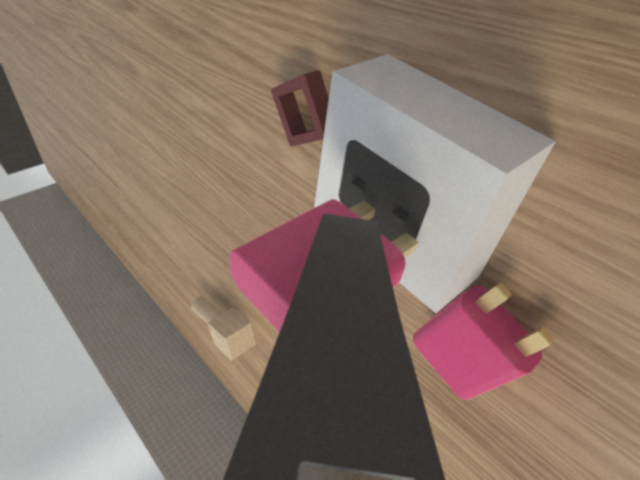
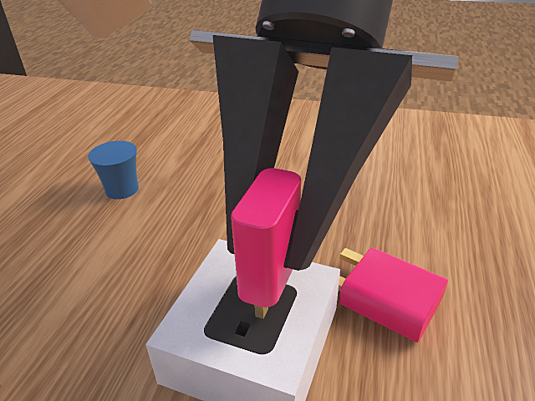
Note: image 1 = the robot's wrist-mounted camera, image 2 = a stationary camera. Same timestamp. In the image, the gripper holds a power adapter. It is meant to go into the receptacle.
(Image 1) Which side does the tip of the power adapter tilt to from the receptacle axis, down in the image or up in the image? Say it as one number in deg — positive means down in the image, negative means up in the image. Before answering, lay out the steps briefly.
Tip at [390, 223]
50 mm back along its center line: [289, 286]
If it were straight, that would be at [289, 286]
The difference has a component of 0.1 px down in the image
At about 3.1 px/mm, that's 0.1 / 3.1 = 0.0 mm
Its rear end leans asin(0.0 / 50) = 0° that way
Answer: 0

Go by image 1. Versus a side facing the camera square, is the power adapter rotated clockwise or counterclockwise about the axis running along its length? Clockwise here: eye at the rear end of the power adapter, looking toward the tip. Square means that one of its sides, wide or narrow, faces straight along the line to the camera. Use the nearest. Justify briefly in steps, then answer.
Across its tip, its midline runs from [363, 203] to [418, 245]
Square to the camera, that would run from [370, 192] to [409, 255]
So it's rolled about 30° counterclockwise
Answer: Counterclockwise

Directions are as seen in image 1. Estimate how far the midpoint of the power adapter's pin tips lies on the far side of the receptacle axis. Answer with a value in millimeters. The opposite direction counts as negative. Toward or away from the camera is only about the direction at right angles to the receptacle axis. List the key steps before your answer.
Image 1: tip at [390, 223], receptacle at [379, 197]
Image 2: tip at [270, 295], receptacle at [252, 310]
Let g be the gap along the axis, d the offset away from image 1's camera, and s the offset downward in image 1
s ≈ 11.0 mm
In image 1 it looks 1.2 mm out along the axis: 0.75 g + 0.66 d - 0.03 s = 1.2
In image 2 it looks 6.1 mm out along the axis: 0.64 g - 0.65 d + 0.41 s = 6.1
Solving: g = 2.2 mm, d = -0.2 mm
Answer: -0.2

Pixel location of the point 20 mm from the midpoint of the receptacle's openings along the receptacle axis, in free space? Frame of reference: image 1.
[342, 217]

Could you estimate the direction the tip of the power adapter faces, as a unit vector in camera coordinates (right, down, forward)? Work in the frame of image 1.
[0.74, -0.42, 0.53]

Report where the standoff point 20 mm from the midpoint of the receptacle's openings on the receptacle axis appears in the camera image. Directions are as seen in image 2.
[250, 280]

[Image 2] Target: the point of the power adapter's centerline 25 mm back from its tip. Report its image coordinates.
[269, 257]

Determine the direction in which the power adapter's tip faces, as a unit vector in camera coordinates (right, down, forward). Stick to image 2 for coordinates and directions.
[0.02, 0.80, 0.60]

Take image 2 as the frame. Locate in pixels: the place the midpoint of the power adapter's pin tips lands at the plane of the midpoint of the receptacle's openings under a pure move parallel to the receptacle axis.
[270, 298]

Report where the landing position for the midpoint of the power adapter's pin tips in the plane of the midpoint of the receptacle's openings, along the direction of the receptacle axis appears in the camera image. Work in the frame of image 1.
[393, 221]
